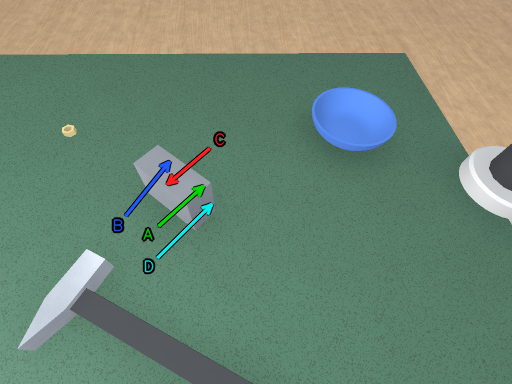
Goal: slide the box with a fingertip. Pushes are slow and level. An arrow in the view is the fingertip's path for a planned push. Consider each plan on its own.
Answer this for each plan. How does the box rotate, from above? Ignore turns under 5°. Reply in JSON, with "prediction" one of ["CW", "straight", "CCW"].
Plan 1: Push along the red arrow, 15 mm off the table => {"prediction": "CCW"}
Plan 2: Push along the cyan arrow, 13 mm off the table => {"prediction": "CCW"}
